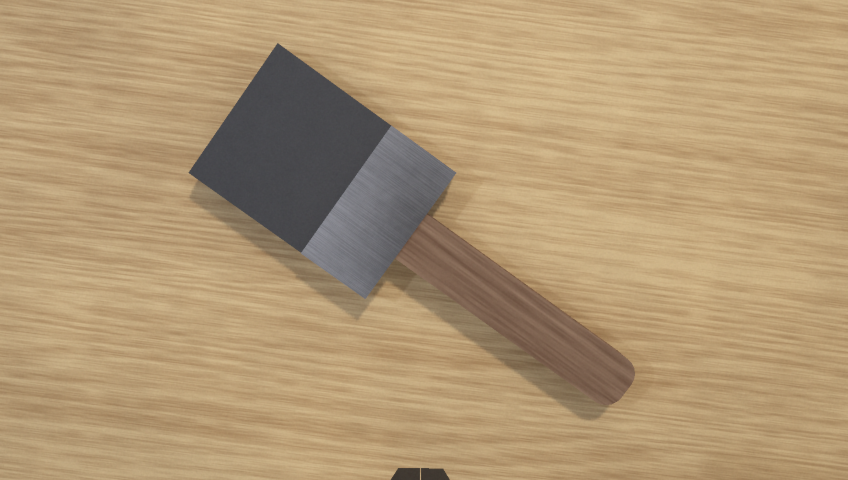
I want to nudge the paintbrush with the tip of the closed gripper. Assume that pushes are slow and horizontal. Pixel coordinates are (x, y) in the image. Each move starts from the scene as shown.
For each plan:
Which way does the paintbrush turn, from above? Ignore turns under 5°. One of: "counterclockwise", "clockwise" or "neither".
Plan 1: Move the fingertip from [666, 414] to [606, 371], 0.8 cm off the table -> neither
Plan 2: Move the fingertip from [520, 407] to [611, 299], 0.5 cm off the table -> counterclockwise
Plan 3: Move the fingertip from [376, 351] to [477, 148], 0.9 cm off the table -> counterclockwise
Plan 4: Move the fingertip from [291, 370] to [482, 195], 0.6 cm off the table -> counterclockwise
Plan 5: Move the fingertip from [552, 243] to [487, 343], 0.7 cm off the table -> clockwise
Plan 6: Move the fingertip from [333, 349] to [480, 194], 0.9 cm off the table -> counterclockwise
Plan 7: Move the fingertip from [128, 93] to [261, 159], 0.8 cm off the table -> neither
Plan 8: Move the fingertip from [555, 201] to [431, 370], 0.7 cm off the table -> clockwise
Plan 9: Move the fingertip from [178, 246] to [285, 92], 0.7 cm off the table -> clockwise
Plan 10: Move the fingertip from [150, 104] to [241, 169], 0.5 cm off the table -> neither
